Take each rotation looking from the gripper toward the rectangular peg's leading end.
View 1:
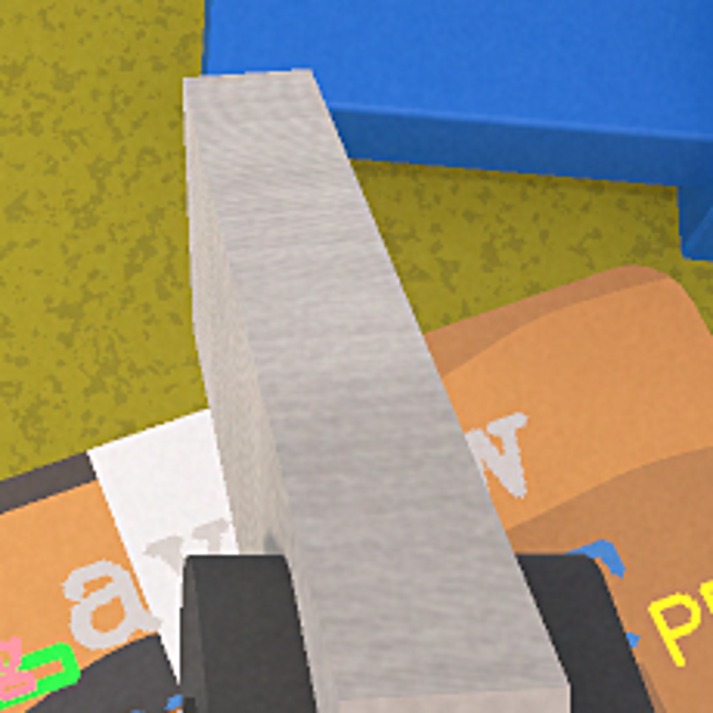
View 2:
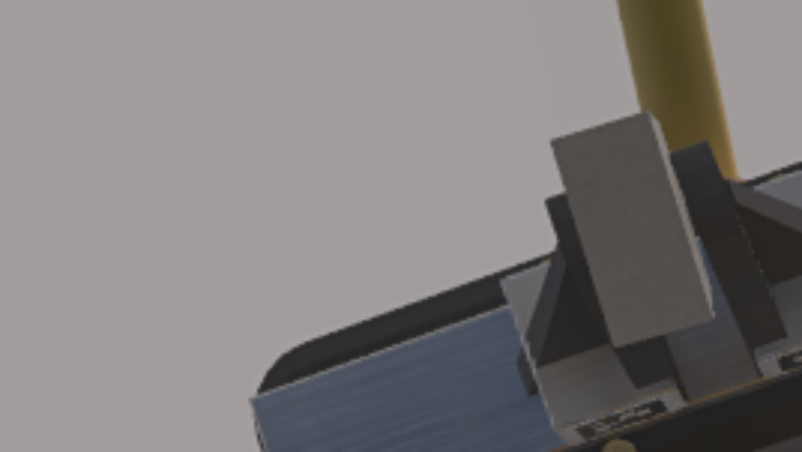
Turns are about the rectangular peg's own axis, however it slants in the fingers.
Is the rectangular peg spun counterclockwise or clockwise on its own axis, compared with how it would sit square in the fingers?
Counterclockwise
